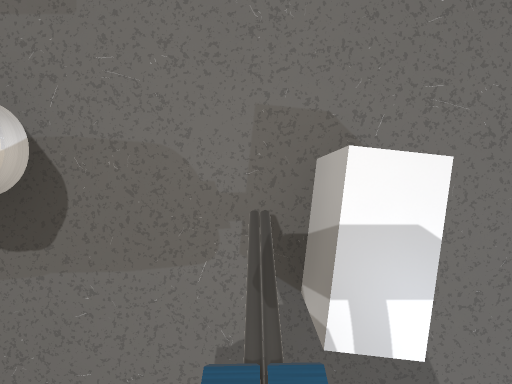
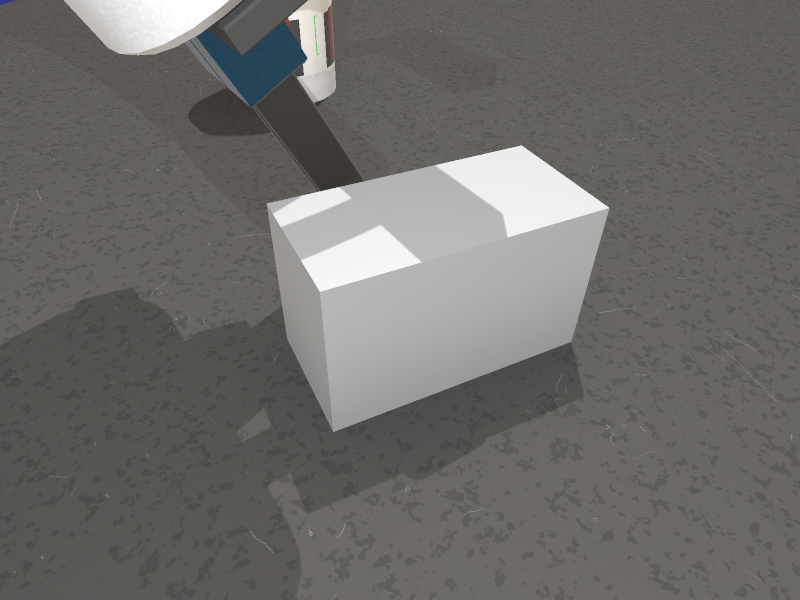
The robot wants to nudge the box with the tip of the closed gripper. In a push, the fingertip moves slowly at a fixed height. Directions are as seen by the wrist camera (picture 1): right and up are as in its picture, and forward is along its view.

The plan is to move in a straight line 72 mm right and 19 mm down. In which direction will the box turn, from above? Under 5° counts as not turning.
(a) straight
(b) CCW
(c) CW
b

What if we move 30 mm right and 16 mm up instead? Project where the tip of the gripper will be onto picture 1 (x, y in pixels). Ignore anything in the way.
(308, 193)

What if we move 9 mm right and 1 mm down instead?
(273, 221)
